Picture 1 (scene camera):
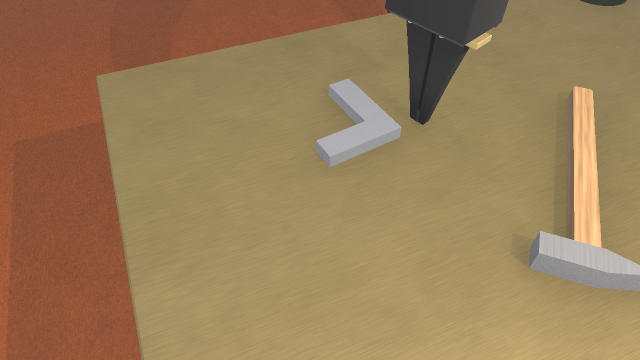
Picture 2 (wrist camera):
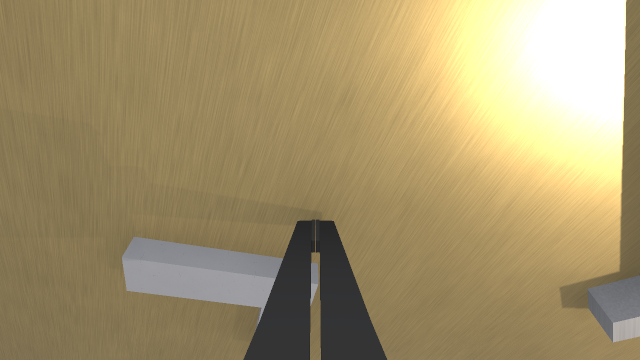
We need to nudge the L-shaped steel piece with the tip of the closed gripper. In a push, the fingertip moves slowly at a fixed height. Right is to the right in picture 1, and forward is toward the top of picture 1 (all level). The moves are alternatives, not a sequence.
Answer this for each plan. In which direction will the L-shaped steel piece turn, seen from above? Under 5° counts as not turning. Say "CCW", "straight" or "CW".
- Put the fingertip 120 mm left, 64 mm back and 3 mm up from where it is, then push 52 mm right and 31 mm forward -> CCW
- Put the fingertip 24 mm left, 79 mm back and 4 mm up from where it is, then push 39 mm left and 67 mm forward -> straight
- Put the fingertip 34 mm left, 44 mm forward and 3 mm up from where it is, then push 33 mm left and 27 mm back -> CCW
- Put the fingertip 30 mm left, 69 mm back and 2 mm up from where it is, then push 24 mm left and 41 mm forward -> straight
